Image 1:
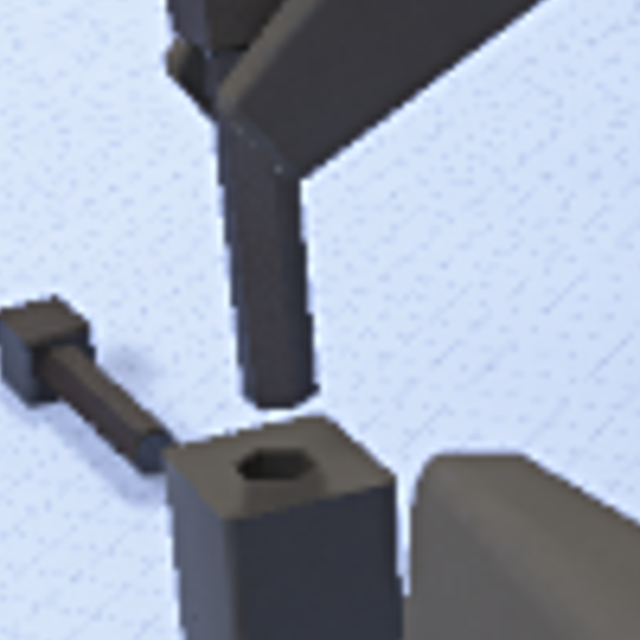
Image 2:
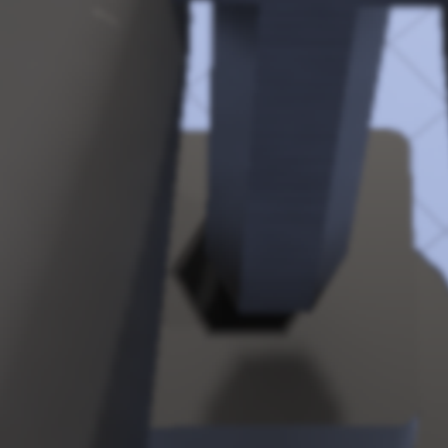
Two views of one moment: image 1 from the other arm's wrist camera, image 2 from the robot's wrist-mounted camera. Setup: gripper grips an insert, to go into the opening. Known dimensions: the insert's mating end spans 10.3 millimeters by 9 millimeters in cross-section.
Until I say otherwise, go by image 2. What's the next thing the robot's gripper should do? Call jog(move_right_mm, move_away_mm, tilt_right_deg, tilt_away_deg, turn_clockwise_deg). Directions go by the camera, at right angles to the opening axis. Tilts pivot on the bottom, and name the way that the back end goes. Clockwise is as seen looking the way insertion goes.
jog(-2.1, 2.3, -3, 0, 0)
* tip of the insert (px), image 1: (280, 400)
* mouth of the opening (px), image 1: (276, 463)
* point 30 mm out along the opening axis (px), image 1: (259, 249)
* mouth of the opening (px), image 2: (247, 270)
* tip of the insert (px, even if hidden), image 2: (275, 256)
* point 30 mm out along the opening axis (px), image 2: (234, 86)
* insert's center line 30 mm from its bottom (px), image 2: (296, 57)
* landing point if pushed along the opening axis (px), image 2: (277, 297)
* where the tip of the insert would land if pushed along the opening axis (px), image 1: (284, 453)
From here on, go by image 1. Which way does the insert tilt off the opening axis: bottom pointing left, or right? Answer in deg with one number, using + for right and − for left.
+1
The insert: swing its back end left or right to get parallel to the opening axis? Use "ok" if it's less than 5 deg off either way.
ok
